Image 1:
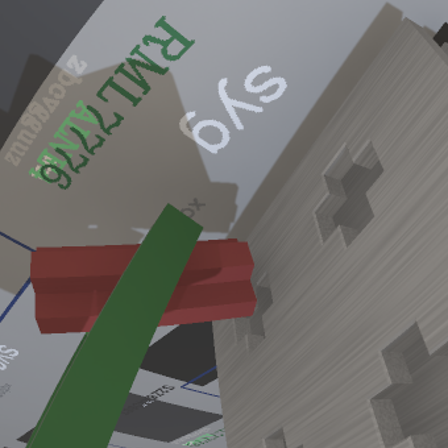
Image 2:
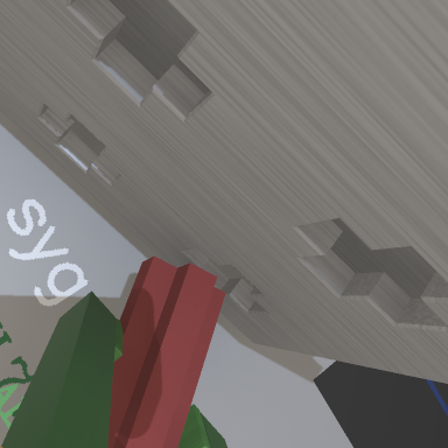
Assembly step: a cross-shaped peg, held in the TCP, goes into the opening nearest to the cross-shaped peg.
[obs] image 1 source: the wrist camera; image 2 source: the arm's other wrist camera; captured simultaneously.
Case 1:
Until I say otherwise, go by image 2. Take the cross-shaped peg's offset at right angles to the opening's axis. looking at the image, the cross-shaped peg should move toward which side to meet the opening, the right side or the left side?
the right side

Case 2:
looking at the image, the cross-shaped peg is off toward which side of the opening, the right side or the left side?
the left side

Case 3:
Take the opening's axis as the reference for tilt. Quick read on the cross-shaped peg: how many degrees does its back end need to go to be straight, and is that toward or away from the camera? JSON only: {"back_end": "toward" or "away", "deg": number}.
{"back_end": "away", "deg": 4}

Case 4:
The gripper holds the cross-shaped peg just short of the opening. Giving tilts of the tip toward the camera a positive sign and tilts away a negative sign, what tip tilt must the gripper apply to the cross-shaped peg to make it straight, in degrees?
+4°

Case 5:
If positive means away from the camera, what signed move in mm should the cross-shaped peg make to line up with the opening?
-3.0 mm

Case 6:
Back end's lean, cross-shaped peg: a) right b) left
a
